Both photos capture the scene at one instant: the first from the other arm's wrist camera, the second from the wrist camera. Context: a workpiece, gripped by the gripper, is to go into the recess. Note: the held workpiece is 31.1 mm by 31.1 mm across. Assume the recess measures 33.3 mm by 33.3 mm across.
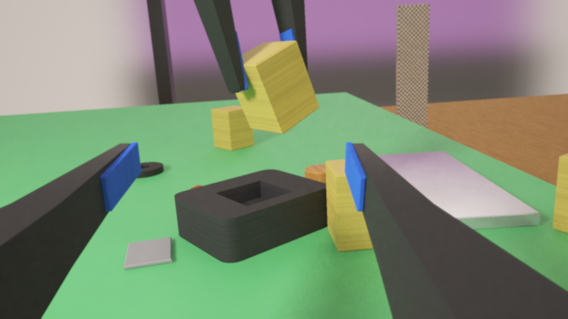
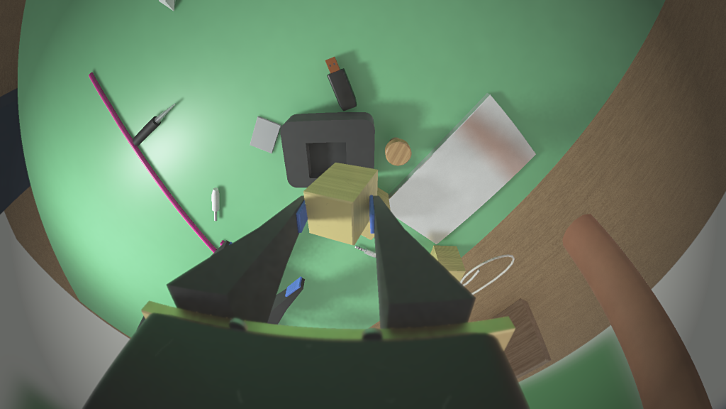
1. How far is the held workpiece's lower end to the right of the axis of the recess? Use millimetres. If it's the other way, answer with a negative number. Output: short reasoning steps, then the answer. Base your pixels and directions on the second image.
Leading end at [356, 185], recess at [326, 160]
Gap along the axis ≈ 40.1 mm
Pushed straight in, it lands at [357, 161]
Its miss has a component of 30.7 px right
Scale that way ≈ 1.19 px/mm
Offset = 30.7 / 1.19 = 25.8 mm
Answer: 25.8
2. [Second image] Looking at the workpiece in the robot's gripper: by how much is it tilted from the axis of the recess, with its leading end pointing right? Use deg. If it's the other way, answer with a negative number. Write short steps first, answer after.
Leading end at [356, 185]
30 mm back along its center line: [338, 208]
If it were straight, that would be at [355, 210]
The difference has a component of 17.6 px left
At about 1.63 px/mm, that's 17.6 / 1.63 = 10.8 mm
Its rear end leans asin(10.8 / 30) = 21° that way, so its leading end points right
Answer: 21
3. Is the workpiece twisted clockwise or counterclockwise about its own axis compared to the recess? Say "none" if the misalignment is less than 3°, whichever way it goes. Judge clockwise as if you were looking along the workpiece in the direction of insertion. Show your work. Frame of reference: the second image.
Across its leading end, its midline runs from [338, 181] to [376, 189]
Matched to the recess, that would run from [338, 181] to [376, 189]
So it's rolled about 0°
Answer: none
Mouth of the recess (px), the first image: [254, 192]
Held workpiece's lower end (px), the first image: [285, 119]
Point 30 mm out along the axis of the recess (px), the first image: [250, 142]
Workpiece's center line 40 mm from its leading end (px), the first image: [261, 57]
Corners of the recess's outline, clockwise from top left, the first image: [215, 193], [259, 180], [293, 191], [247, 206]
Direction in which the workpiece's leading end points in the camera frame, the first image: [0.34, 0.83, 0.44]
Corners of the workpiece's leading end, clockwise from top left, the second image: [337, 163], [377, 170], [375, 206], [339, 198]
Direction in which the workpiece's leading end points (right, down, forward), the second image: [0.36, -0.52, 0.77]
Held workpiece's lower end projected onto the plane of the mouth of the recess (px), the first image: [288, 182]
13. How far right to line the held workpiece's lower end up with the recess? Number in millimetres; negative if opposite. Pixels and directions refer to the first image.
-21.3
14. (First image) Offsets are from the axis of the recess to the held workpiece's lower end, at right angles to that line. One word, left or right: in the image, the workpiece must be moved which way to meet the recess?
left
